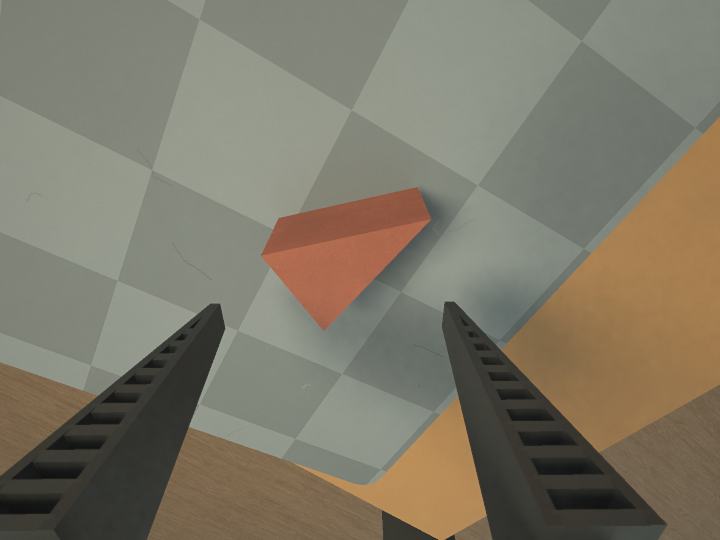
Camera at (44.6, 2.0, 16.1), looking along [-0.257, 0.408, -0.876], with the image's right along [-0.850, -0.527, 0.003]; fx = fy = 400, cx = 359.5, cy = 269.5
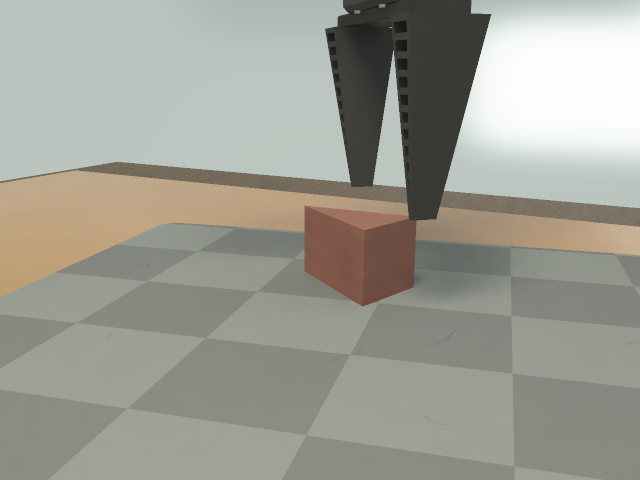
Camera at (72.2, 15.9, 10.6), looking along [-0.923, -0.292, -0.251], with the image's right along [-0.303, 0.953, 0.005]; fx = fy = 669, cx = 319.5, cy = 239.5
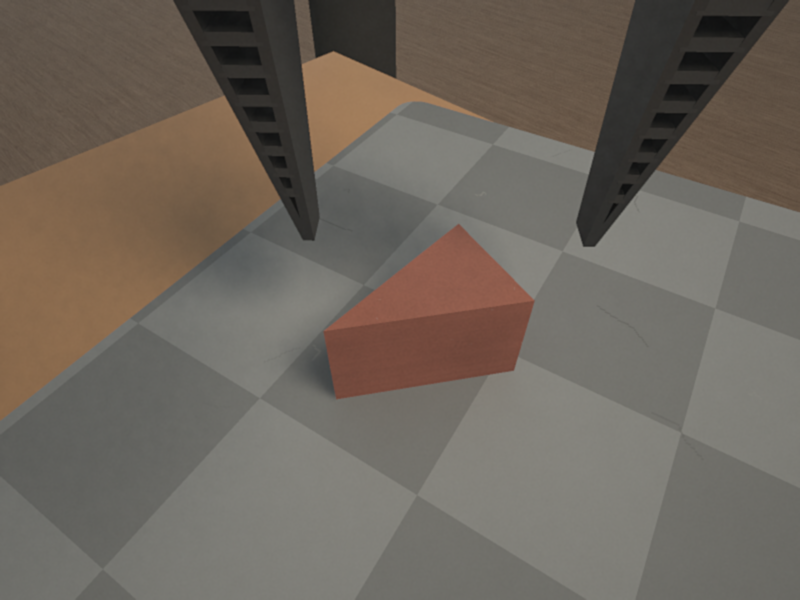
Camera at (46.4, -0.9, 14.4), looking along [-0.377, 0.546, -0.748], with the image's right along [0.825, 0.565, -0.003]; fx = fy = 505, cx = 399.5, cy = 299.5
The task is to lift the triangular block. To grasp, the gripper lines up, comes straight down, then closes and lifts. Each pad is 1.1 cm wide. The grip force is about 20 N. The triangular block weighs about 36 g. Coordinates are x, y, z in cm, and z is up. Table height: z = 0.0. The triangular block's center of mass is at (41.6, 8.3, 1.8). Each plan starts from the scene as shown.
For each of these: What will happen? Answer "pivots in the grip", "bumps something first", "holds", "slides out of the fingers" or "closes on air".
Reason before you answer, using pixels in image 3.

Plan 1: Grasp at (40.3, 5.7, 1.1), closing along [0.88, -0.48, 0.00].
Open fingertips: (313, 286) and (419, 478)
Their height above the table: 1.1 cm
Way in: clear.
The fingers overlap it by 2.5 cm from their tips.
Width at the pads: 1.1 cm
Once gripped, the pads press on it about 20° from head-on.
Weight: about 36 g
Center of mass: (438, 319), 2.9 cm horizontally from the middle of where it's gripped
The pads can hold that.
Answer: holds

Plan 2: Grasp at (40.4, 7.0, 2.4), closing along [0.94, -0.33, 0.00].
Open fingertips: (318, 248) and (469, 410)
Their height above the table: 2.4 cm
Way in: clear.
The fingers overlap it by 1.2 cm from their tips.
Width at the pads: 1.8 cm
Once gripped, the pads press on it about 20° from head-on.
Weight: about 36 g
Center of mass: (438, 319), 1.6 cm horizontally from the middle of where it's gripped
The pads can hold that.
Answer: holds

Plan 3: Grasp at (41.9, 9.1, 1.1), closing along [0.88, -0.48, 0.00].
Open fingertips: (403, 250) and (528, 414)
Their height above the table: 1.1 cm
Way in: clear.
The fingers overlap it by 2.5 cm from their tips.
Width at the pads: 3.7 cm
Once gripped, the pads press on it about 20° from head-on.
Weight: about 36 g
Center of mass: (438, 319), 0.8 cm horizontally from the middle of where it's gripped
The pads can hold that.
Answer: holds

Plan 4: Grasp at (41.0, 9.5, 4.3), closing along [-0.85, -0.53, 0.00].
Open fingertips: (317, 228) and (579, 234)
Their height above the table: 4.3 cm
Way in: clear.
Between the pads: nothing. They close 0.8 cm short of it.
Answer: closes on air

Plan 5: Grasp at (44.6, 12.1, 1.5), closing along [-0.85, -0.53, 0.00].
Open fingertips: (455, 290) and (687, 296)
Their height above the table: 1.5 cm
Way in: a finger hits the triangular block at (449, 235).
Answer: bumps something first

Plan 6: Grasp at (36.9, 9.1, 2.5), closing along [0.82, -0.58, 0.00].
Open fingertips: (312, 174) and (374, 315)
Their height above the table: 2.5 cm
Way in: a finger hits the triangular block at (357, 304).
Answer: bumps something first
